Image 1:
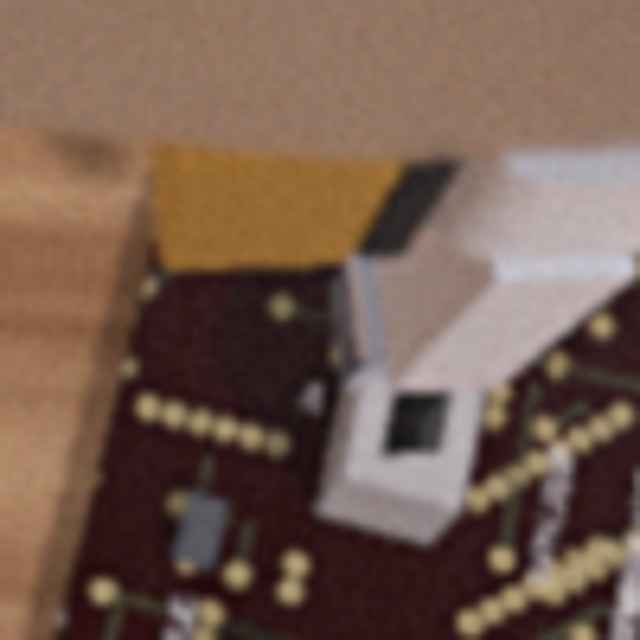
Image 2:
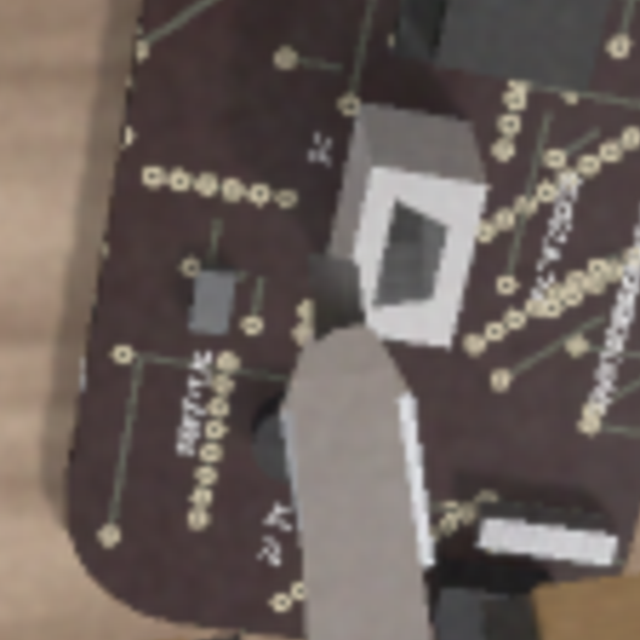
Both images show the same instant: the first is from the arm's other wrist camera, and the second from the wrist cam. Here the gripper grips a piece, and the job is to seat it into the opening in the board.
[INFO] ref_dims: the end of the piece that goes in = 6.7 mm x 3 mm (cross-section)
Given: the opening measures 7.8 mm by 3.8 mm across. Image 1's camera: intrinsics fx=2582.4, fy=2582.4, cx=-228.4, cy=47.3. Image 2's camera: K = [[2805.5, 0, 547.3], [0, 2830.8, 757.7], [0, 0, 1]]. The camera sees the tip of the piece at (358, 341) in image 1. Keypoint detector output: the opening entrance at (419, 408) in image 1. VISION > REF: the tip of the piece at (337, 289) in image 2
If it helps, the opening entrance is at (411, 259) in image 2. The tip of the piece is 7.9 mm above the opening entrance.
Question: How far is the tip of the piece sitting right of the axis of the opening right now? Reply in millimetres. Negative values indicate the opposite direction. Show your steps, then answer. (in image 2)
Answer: Tip at (337, 289), opening at (411, 259)
Gap along the axis ≈ 7.9 mm
Pushed straight in, it lands at (328, 235)
Its miss has a component of 77.3 px left
Scale that way ≈ 15.44 px/mm
Offset = 77.3 / 15.44 = 5.0 mm
Answer: -5.0

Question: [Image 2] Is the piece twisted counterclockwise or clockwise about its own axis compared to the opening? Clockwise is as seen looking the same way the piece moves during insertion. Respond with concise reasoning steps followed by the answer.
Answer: Across its tip, its midline runs from (317, 292) to (357, 287)
Matched to the opening, that would run from (317, 286) to (356, 292)
So it's rolled about 18° counterclockwise
Answer: Counterclockwise

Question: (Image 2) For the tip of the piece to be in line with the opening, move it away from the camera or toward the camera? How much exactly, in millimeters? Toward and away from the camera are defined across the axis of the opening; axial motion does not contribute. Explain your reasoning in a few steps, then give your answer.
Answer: Image 2: tip at (337, 289), opening at (411, 259)
Image 1: tip at (358, 341), opening at (419, 408)
Let g be the gap along the axis, d the offset away from image 2's camera, and s the offset to the right in image 2
s ≈ -5.0 mm
In image 2 it looks 0.9 mm out along the axis: 0.43 g + 0.9 d + 0.03 s = 0.9
In image 1 it looks 0.9 mm out along the axis: 0.33 g - 0.66 d + 0.68 s = 0.9
Solving: g = 7.9 mm, d = -2.6 mm
Answer: 2.6 mm away

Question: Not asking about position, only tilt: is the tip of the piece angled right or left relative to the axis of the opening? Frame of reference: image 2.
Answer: Right

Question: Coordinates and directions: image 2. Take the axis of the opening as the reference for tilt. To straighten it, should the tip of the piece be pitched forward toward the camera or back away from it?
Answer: The tip should be pitched back away from the camera.
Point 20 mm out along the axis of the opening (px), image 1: (490, 320)
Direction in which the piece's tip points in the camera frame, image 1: [0.05, 0.32, 0.95]
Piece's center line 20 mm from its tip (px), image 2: (356, 467)
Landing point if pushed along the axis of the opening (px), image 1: (336, 375)
